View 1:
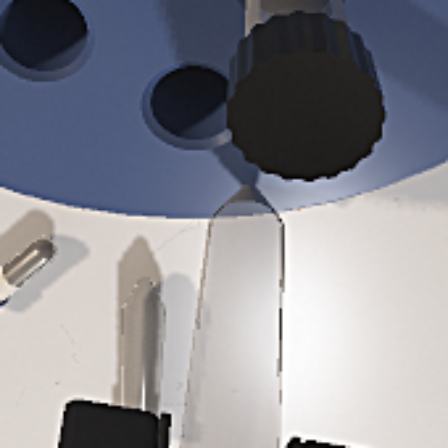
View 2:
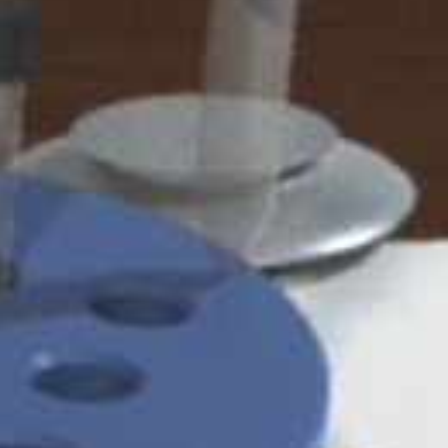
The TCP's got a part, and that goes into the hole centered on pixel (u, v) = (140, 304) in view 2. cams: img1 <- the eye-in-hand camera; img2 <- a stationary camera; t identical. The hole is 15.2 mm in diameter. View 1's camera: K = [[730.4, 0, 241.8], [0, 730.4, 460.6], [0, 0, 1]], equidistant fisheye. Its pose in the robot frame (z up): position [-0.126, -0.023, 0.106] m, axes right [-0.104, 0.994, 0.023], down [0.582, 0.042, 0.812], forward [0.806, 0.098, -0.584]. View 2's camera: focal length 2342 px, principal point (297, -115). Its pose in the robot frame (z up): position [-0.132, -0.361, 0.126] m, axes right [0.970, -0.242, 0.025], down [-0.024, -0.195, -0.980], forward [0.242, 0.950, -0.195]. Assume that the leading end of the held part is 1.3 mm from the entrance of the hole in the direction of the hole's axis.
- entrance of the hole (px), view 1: (193, 107)
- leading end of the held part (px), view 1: (249, 191)
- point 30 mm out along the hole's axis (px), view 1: (179, 214)
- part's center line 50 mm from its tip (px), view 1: (232, 408)
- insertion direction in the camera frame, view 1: [0.02, -0.85, 0.53]
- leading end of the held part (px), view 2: (226, 268)
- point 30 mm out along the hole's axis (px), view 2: (157, 120)
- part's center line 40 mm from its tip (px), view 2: (250, 33)
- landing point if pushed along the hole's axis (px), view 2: (226, 276)
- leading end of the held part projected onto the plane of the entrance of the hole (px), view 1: (249, 186)
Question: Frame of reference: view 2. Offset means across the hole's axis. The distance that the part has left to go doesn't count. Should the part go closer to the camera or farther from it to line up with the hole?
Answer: Closer
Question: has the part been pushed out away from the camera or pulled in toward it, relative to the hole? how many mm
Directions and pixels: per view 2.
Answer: pushed out away from the camera, 14.6 mm
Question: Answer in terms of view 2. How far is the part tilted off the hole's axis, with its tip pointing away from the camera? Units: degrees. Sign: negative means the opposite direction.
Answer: 2
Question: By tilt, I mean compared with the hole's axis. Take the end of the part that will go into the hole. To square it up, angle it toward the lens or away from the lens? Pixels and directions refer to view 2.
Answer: Toward the lens
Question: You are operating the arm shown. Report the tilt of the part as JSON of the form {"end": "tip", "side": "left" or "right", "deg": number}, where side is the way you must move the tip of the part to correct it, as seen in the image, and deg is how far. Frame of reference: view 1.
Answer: {"end": "tip", "side": "left", "deg": 2}
